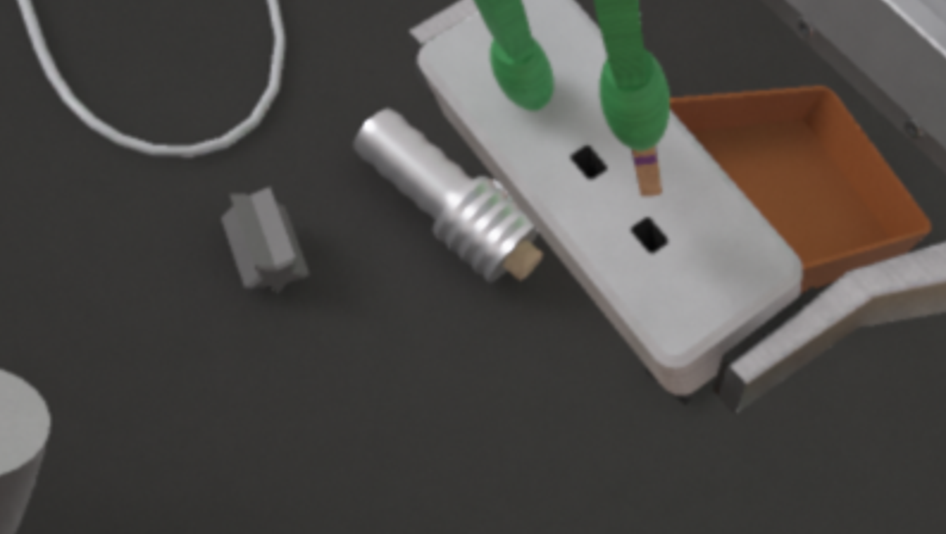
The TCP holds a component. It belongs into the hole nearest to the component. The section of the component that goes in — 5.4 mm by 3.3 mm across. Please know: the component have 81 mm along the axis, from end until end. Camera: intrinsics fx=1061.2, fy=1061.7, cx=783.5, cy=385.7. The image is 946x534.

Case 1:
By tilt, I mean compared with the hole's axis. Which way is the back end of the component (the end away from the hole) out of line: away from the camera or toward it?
Away from the camera
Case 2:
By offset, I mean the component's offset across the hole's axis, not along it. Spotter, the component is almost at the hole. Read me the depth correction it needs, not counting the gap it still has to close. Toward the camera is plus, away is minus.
+2 mm
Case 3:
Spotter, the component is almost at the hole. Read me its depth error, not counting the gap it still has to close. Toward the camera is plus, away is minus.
-2 mm
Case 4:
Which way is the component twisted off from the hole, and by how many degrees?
Clockwise, 31°
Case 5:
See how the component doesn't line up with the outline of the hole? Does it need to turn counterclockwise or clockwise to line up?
counterclockwise
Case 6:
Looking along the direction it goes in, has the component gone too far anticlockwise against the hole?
No
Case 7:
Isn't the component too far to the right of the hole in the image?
Yes
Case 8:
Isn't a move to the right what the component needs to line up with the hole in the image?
No
